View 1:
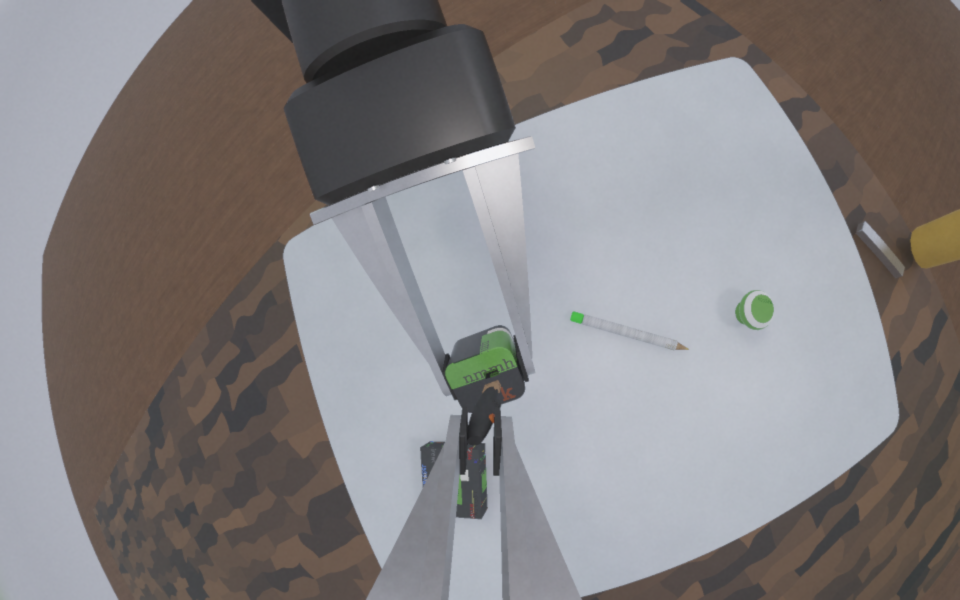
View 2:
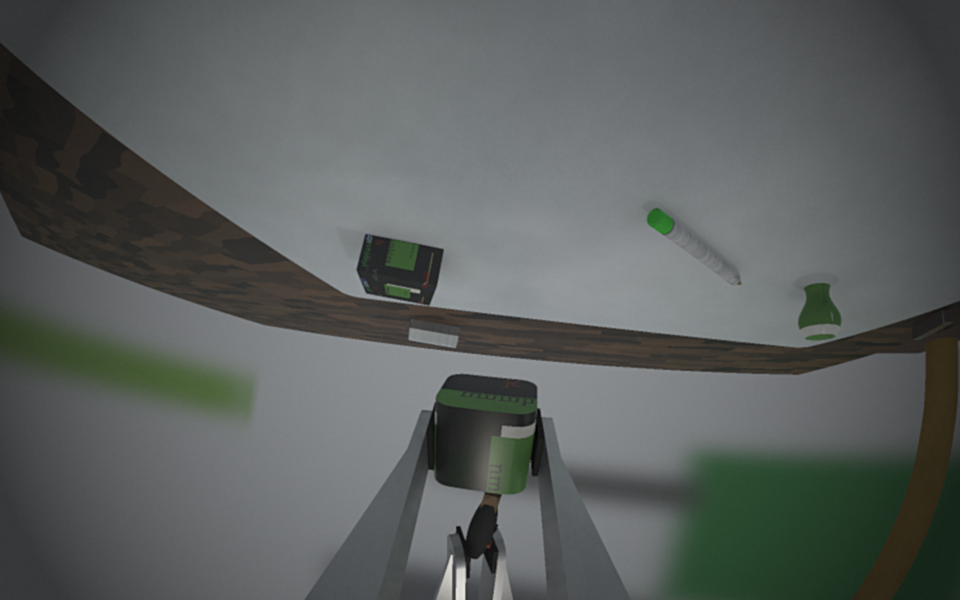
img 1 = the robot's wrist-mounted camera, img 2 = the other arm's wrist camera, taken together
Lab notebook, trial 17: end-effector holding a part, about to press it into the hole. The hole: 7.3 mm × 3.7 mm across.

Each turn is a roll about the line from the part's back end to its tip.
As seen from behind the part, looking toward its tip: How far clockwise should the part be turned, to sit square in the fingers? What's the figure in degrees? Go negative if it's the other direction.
30
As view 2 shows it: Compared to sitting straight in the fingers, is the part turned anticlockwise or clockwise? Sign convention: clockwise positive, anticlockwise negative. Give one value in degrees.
30
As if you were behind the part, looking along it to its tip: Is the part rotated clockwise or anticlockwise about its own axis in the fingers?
anticlockwise
